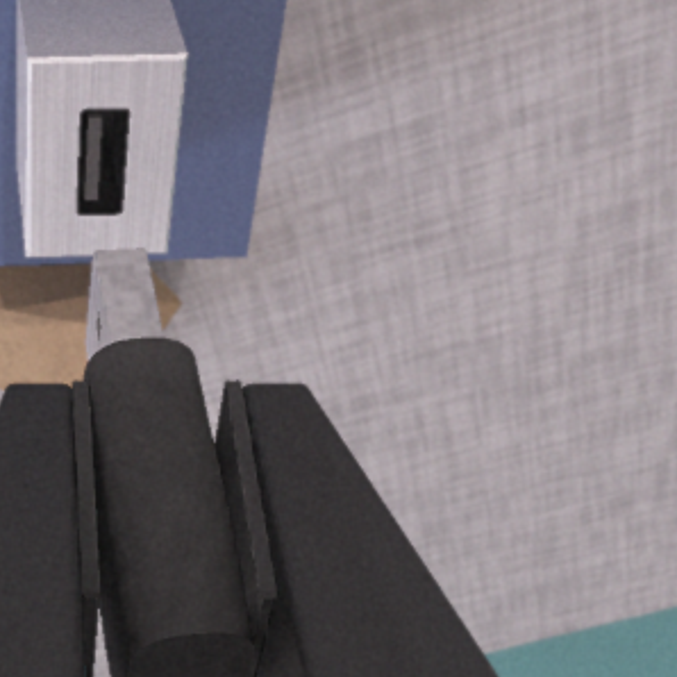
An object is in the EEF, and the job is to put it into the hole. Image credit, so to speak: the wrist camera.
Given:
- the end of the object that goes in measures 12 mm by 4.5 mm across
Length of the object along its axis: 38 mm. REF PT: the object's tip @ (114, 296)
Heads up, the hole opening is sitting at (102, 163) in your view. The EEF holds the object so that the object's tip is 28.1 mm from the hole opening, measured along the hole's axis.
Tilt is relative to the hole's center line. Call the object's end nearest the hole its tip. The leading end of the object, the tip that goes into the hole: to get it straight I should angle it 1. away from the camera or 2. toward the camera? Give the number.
1
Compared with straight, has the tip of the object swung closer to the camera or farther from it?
closer
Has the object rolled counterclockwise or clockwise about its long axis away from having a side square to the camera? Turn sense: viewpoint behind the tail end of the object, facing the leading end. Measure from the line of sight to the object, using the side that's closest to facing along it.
clockwise
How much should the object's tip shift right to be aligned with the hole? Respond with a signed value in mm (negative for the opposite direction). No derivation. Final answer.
1
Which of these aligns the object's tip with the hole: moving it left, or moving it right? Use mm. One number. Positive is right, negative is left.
1
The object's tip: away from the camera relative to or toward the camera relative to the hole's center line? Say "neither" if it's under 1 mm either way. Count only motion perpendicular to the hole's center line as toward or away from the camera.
toward
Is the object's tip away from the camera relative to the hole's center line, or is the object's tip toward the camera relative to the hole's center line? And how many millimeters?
4 mm toward
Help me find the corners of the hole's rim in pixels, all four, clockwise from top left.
(79, 108), (130, 107), (123, 215), (75, 216)
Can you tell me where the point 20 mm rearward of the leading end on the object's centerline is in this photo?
(146, 482)
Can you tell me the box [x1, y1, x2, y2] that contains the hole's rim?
[75, 107, 130, 216]
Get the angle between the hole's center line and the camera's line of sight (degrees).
31
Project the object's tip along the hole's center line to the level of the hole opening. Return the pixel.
(85, 134)
